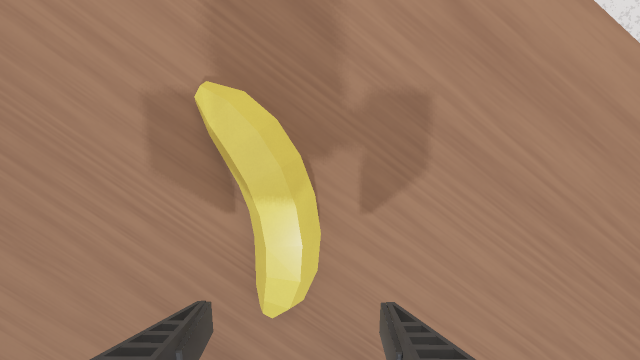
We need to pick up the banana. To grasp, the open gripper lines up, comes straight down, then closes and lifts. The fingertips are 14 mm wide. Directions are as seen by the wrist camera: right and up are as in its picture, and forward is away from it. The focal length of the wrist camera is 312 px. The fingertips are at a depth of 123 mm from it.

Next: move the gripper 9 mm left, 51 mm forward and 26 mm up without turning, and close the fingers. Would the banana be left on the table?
No.
